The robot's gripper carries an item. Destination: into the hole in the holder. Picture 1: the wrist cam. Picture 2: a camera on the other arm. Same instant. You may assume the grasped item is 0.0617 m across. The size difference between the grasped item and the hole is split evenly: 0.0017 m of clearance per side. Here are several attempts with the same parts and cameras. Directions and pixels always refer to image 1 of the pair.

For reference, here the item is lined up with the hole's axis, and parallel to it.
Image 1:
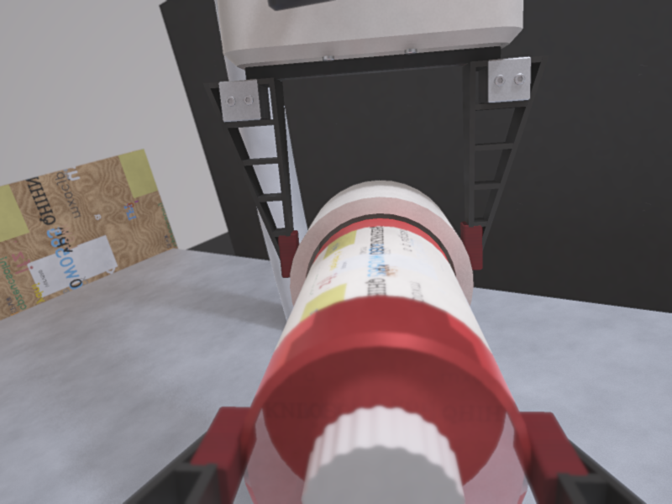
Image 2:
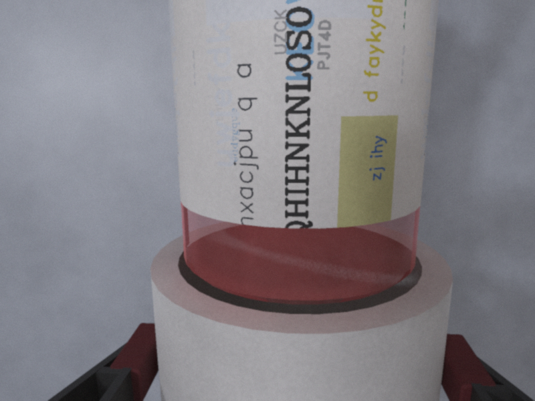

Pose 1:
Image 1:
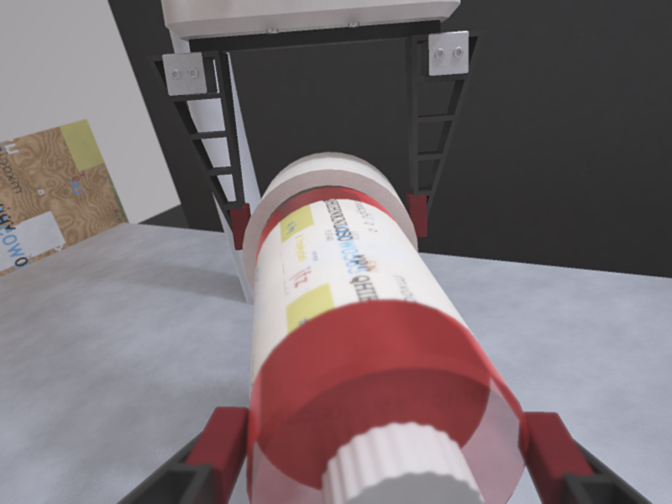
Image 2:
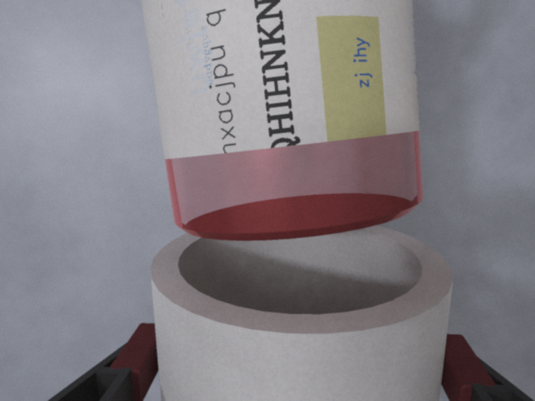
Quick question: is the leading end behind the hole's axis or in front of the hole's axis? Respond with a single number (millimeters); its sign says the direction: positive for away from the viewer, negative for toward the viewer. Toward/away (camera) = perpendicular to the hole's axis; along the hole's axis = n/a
-5
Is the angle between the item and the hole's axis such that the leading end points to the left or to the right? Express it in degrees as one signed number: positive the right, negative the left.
-7
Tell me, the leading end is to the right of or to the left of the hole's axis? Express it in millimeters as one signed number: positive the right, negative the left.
0

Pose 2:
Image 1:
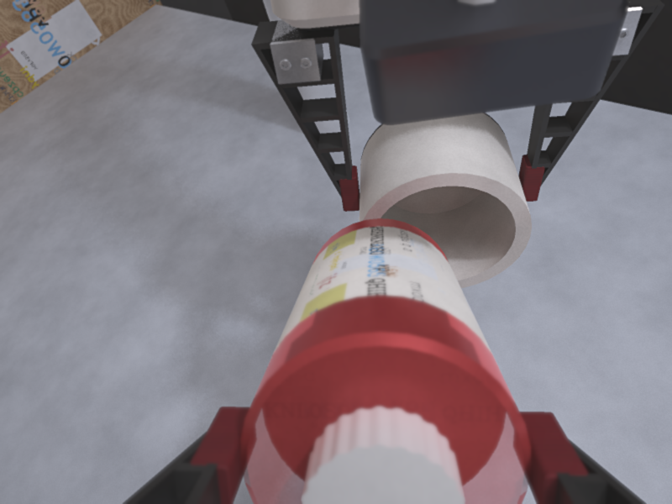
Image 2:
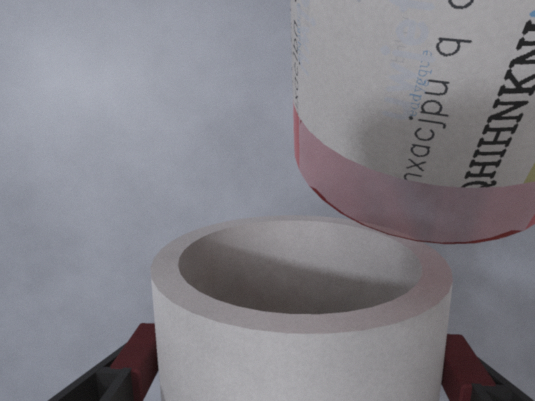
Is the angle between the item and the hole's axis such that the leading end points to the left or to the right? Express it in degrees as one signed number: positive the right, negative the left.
-3
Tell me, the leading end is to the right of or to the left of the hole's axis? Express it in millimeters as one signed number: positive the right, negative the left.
-30

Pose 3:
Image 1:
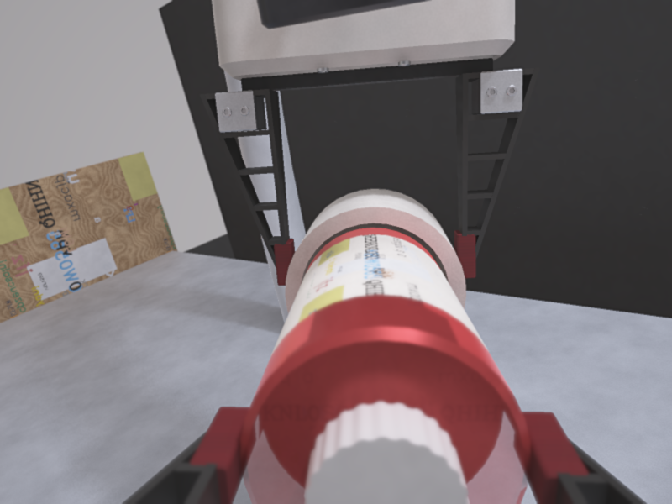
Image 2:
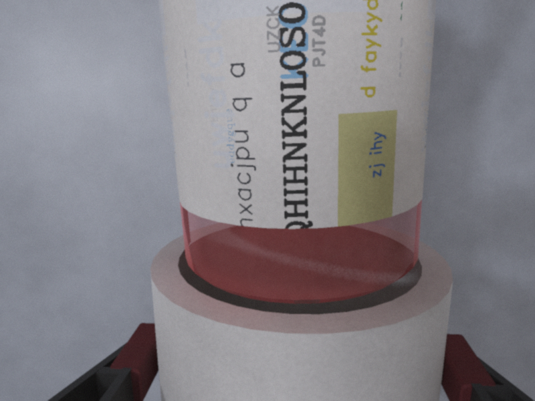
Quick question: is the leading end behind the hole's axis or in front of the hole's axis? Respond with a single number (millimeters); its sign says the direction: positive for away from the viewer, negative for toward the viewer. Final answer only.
0
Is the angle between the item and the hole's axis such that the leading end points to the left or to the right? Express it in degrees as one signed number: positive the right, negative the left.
-2
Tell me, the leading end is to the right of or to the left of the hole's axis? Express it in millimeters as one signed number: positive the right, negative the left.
-1

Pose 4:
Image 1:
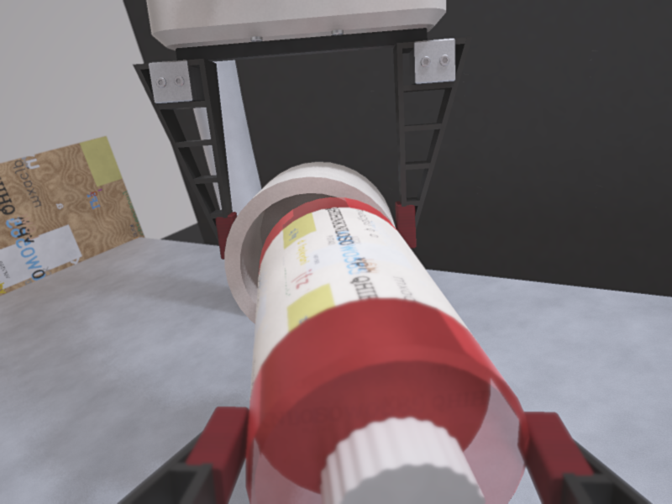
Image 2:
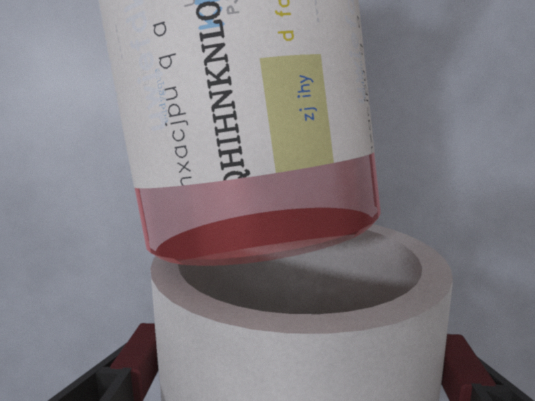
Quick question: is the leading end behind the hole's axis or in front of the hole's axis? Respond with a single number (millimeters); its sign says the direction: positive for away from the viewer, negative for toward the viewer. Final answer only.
-4
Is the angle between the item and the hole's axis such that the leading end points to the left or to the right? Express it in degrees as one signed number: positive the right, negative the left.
-9
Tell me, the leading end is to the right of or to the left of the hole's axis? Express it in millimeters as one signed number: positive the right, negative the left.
8
